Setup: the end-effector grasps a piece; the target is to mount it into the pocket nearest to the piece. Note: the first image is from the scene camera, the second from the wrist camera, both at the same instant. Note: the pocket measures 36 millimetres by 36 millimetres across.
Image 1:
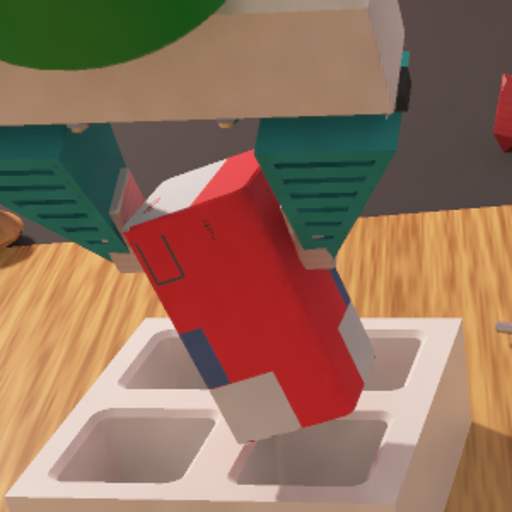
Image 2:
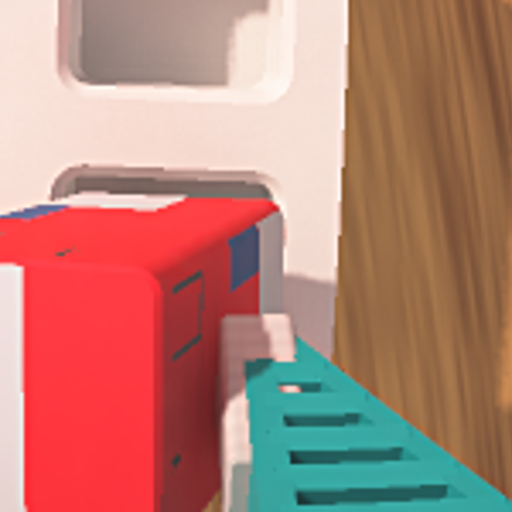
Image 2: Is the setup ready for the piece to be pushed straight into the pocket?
Not yet. Tilt the piece's back end 16.9° to the right, pivoting on its leading end. Shift the piece 1.3 mm to the left. Then push it straight in.
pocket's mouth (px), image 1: (313, 446)
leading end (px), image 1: (309, 399)
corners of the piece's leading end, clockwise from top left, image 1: (270, 385), (376, 353), (352, 413), (238, 446)
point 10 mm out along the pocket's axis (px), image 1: (307, 415)
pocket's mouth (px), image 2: (165, 284)
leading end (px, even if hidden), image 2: (173, 306)
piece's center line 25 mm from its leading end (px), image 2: (122, 340)
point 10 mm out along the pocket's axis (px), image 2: (165, 296)
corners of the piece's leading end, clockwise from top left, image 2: (73, 195), (281, 204), (277, 416), (73, 398)
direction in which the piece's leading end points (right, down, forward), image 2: [0.28, 0.08, 0.96]
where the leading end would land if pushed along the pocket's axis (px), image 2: (173, 287)
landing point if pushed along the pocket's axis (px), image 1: (317, 446)
